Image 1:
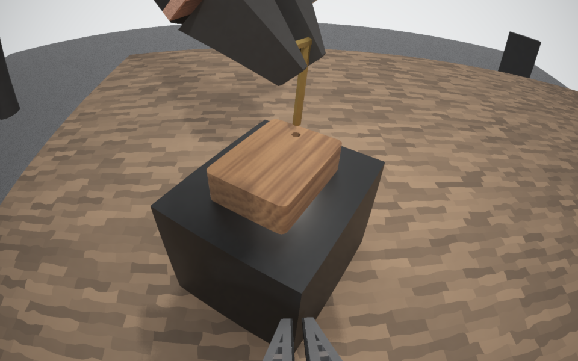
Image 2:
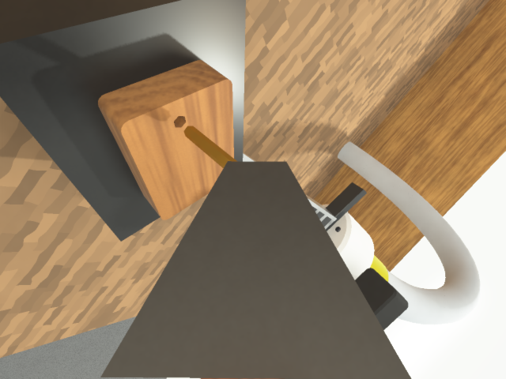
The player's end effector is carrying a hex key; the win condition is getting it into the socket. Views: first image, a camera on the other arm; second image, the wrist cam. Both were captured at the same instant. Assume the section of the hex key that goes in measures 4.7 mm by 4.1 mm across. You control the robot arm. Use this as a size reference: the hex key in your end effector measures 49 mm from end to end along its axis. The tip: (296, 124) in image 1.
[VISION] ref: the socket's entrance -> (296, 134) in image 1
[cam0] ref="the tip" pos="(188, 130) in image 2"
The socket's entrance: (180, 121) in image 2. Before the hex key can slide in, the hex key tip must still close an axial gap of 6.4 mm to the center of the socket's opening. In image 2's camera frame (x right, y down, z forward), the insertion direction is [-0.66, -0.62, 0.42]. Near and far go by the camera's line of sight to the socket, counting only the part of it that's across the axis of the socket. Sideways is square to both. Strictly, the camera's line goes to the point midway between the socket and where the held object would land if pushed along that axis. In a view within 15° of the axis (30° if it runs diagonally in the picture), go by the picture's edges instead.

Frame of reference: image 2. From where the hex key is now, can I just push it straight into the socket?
No. Swing the hex key's tail end 3° down in the image and 4° away from the camera, pivoting on its tip. Roll it 5° clockwise, as seen from its tail end. Then slide it straight in.
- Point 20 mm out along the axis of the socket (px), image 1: (298, 102)
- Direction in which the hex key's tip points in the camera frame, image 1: [-0.10, 0.80, 0.59]
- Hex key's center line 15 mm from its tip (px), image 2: (213, 150)
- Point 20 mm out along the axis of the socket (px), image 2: (211, 151)
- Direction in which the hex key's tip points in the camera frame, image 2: [-0.67, -0.56, 0.48]
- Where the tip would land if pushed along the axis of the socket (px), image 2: (179, 121)
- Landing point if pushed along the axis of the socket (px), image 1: (295, 134)
